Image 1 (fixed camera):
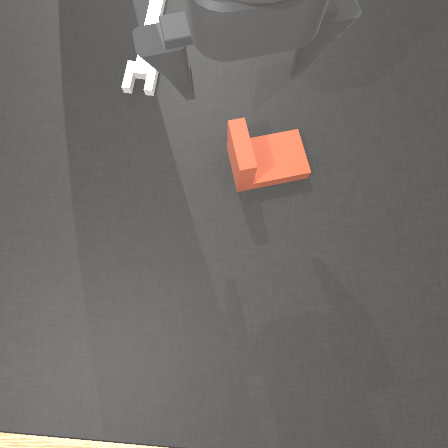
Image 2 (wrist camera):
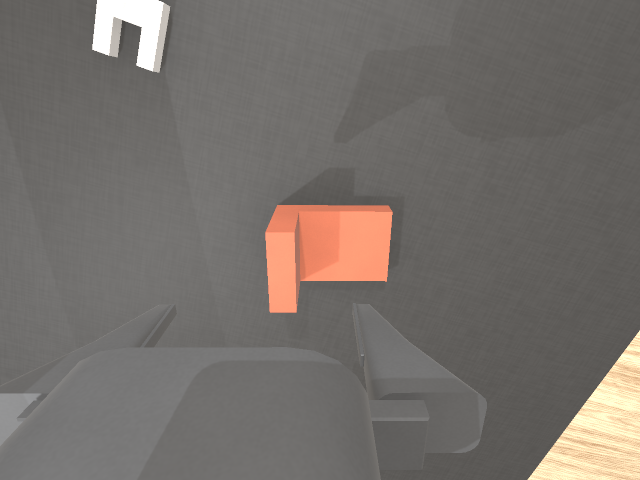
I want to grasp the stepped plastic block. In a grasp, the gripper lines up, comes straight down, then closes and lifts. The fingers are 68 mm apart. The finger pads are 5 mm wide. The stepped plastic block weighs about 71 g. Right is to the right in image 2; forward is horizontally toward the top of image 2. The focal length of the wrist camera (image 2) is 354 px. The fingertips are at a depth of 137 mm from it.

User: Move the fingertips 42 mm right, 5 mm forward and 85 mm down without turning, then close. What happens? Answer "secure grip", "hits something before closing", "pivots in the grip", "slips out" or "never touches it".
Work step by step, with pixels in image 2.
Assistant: Open fingertips: (299, 224) and (412, 224)
Their height above the table: 23 mm
Way in: a finger hits the stepped plastic block at (294, 246).
Answer: hits something before closing

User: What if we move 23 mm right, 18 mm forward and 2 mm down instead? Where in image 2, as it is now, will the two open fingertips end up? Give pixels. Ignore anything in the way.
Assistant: (233, 263) and (416, 262)

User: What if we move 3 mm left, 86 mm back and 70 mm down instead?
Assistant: (231, 363) and (334, 363)

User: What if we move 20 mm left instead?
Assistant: (125, 308) and (301, 307)

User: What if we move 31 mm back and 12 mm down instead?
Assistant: (196, 353) and (348, 352)
